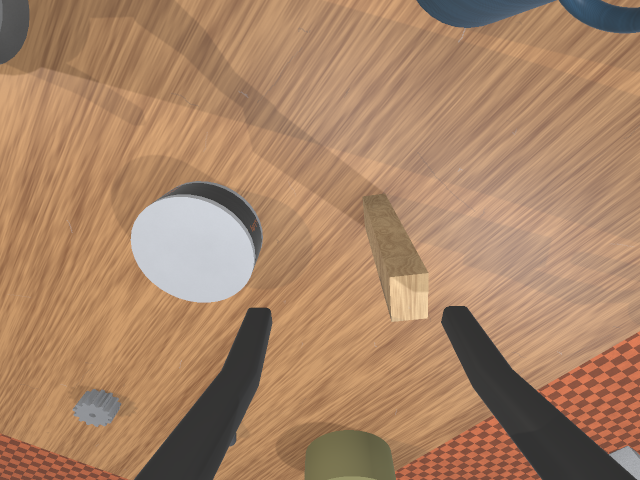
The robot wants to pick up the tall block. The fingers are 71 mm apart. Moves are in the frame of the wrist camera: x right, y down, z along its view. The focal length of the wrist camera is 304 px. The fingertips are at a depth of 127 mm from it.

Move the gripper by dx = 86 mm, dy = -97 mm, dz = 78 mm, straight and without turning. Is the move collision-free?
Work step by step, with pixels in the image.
Path of the gripper's tip: [356, 316] to [469, 144]
Height above the table: 120 mm to 5 mm
Nothing is in the way.
Answer: Yes.

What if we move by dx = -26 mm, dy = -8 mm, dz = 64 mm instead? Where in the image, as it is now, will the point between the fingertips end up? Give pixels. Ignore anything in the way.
[302, 277]

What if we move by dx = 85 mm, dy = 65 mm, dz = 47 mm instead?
[494, 409]

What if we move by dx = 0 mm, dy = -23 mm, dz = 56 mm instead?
[345, 254]

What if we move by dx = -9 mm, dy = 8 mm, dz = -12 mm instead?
[336, 345]

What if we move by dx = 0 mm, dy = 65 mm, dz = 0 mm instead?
[356, 473]

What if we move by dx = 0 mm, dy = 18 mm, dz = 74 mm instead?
[343, 315]

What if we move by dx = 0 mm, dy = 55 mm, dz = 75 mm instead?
[343, 371]
